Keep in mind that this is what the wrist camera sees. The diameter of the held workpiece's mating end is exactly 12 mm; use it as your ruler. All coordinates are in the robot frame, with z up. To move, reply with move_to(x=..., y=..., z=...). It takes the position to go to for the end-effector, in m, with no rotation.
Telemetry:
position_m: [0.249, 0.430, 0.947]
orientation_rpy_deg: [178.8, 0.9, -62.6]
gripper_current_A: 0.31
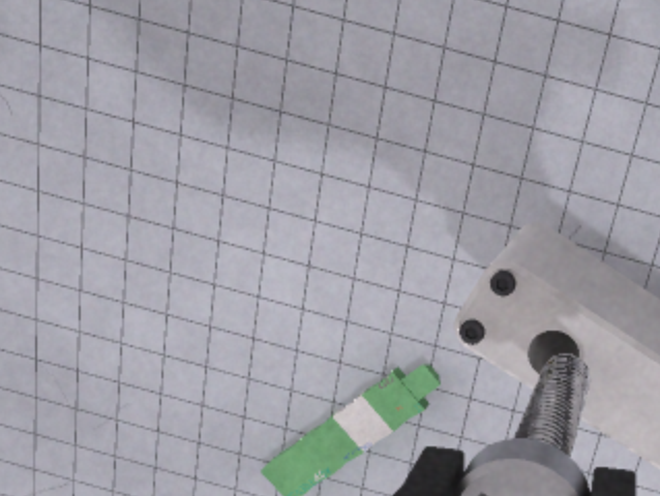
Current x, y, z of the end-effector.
[0.249, 0.430, 0.947]
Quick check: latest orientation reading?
[178.8, 0.9, -62.6]
